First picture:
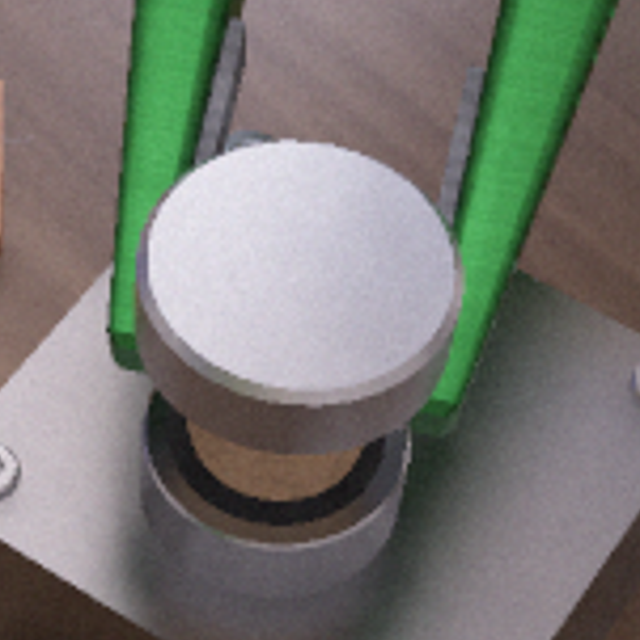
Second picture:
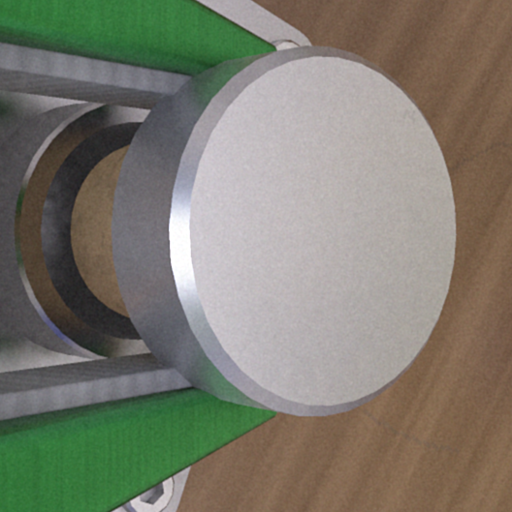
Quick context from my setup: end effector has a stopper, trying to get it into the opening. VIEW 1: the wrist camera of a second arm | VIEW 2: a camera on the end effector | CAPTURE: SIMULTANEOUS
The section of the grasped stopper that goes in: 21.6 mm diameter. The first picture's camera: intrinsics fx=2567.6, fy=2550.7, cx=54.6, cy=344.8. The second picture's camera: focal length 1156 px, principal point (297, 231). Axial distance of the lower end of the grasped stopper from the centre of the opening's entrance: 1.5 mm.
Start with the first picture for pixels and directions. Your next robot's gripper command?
It's lined up and straight, so guide it straight in.
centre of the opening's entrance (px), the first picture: (275, 432)
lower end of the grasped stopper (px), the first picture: (276, 425)
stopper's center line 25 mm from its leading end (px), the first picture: (297, 283)
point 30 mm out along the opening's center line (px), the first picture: (297, 258)
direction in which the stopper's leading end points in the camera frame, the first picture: [-0.01, 0.56, 0.83]
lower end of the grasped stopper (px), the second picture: (150, 231)
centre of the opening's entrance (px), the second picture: (141, 230)
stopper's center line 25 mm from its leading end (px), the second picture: (308, 231)
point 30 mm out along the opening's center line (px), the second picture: (333, 235)
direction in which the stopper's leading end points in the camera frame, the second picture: [-0.63, 0.00, 0.78]
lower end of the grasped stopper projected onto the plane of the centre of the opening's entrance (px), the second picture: (142, 230)
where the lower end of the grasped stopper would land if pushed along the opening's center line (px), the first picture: (275, 433)
